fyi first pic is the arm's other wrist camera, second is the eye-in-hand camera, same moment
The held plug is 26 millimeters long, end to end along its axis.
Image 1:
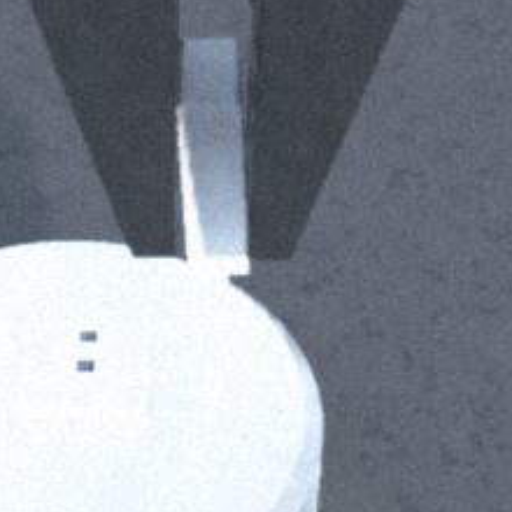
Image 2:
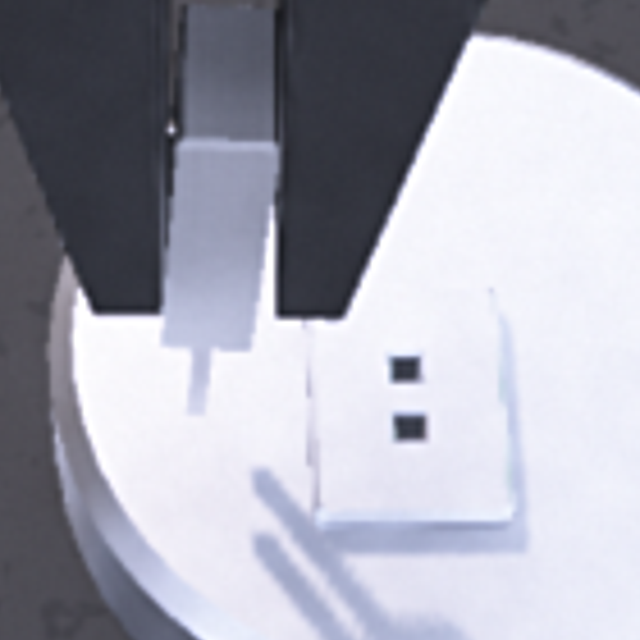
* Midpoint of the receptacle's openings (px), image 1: [86, 348]
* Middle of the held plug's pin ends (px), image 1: [223, 318]
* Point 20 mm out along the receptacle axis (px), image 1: [77, 159]
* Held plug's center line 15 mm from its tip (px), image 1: [215, 184]
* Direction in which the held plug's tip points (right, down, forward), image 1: [0.04, 0.76, 0.65]
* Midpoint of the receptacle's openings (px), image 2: [408, 396]
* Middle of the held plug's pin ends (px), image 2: [196, 377]
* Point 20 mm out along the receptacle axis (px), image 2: [439, 203]
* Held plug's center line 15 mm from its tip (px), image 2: [214, 215]
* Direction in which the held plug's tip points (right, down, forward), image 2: [-0.07, 0.59, 0.80]
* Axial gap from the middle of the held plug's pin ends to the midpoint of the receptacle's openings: 3 mm
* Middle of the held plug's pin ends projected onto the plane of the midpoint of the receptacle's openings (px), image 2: [196, 403]
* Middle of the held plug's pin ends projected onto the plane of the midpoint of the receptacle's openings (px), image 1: [222, 345]
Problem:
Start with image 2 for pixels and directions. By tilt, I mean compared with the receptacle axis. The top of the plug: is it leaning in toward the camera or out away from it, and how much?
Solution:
Out away from the camera, 4 degrees
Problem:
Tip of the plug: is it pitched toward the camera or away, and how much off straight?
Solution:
Toward, 4°
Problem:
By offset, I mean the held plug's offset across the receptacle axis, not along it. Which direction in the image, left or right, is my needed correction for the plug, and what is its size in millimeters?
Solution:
Right, 11 mm
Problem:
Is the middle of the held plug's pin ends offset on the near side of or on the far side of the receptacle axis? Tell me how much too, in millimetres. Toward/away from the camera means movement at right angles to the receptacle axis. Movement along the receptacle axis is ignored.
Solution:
2 mm to the near side
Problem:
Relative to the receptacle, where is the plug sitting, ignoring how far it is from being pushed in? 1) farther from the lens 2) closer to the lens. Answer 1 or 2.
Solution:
2
